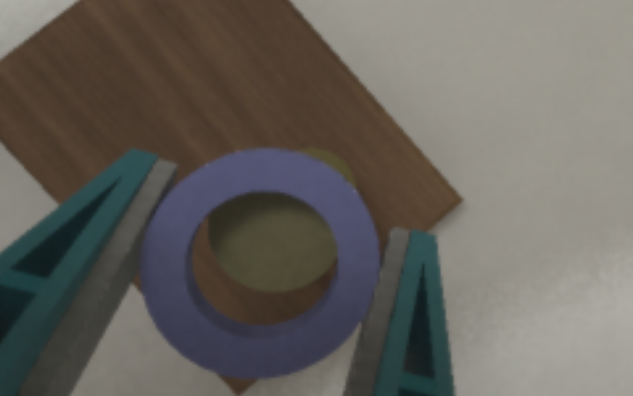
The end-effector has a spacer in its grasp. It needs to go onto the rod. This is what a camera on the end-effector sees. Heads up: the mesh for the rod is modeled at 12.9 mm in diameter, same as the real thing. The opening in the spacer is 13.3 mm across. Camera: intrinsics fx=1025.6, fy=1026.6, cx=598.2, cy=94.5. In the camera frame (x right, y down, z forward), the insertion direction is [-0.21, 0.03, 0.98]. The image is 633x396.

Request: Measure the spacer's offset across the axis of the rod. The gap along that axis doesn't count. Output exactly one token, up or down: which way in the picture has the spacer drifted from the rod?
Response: down
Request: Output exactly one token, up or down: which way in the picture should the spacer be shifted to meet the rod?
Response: up
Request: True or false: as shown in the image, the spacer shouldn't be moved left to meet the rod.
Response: True
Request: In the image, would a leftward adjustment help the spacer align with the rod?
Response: No
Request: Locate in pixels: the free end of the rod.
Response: [277, 225]
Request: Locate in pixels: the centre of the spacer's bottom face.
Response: [266, 255]
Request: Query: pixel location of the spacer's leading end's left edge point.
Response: [150, 259]
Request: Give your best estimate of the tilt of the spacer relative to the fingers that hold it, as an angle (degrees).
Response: 37
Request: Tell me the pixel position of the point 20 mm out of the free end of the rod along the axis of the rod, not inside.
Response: [253, 249]
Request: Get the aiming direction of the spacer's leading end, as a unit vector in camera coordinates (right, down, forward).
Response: [-0.26, 0.01, 0.97]
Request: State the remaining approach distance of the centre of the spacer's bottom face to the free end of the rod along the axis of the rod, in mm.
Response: Unclear from nearly end-on: roughly 0 to 9 mm. A side view would help.
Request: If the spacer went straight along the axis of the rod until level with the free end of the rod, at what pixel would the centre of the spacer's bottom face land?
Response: [267, 254]
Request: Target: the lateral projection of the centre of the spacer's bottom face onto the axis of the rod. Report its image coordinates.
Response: [276, 226]
